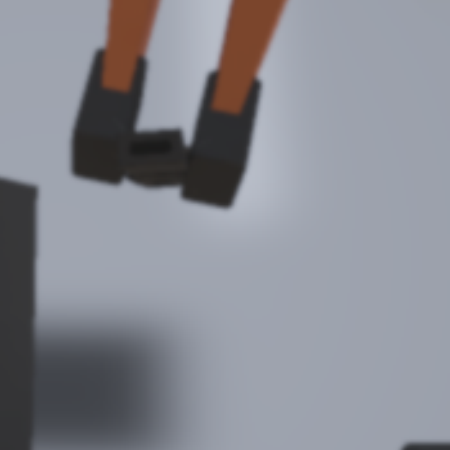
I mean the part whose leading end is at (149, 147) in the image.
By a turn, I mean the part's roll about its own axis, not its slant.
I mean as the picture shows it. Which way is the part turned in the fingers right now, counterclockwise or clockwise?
counterclockwise
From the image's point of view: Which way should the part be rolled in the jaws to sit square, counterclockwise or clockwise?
clockwise
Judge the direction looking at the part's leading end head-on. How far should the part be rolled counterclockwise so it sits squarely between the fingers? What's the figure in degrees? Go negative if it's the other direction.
-15
